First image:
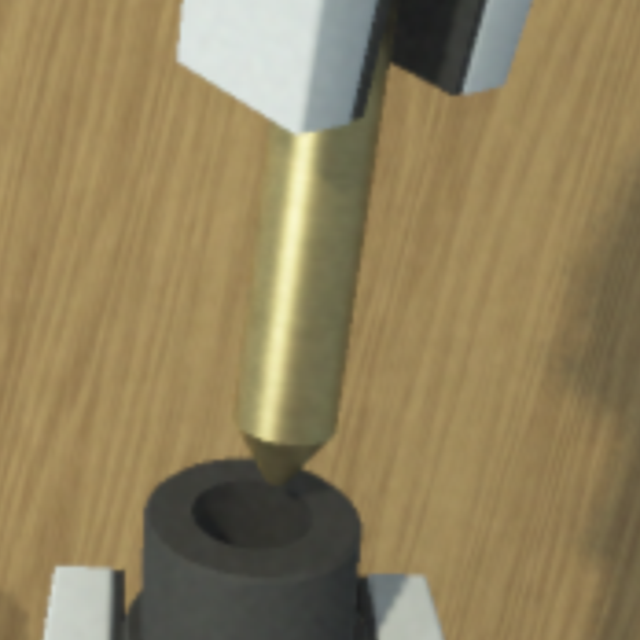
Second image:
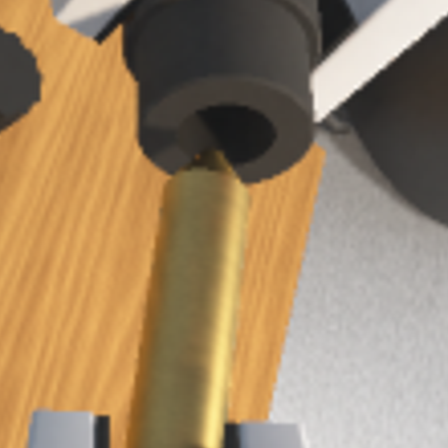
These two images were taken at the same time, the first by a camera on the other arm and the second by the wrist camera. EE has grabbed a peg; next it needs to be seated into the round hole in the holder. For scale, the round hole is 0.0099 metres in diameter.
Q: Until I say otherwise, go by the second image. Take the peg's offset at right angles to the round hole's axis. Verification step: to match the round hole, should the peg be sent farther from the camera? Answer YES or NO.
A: YES
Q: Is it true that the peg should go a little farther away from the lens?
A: Yes
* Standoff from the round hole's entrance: 3.0 mm
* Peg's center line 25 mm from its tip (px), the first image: [316, 182]
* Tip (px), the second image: [211, 153]
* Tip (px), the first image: [276, 479]
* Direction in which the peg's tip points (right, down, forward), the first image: [-0.09, 0.96, 0.25]
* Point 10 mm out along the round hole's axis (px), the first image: [258, 406]
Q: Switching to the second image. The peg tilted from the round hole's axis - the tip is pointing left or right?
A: Right
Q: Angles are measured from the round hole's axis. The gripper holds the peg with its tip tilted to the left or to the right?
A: The tip is tilted to the right.
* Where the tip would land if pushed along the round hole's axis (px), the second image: [210, 129]
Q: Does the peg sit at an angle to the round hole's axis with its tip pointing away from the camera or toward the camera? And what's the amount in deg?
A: Toward, 1.2°
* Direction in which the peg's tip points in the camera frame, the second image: [0.20, -0.75, 0.63]
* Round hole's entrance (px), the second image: [225, 136]
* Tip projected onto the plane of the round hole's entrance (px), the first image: [274, 511]
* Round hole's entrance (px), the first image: [252, 513]
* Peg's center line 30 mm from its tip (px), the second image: [176, 432]
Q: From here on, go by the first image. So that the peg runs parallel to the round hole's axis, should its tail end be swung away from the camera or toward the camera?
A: Toward
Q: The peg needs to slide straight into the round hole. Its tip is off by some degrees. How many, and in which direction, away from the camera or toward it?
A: 6.9 degrees, toward the camera.
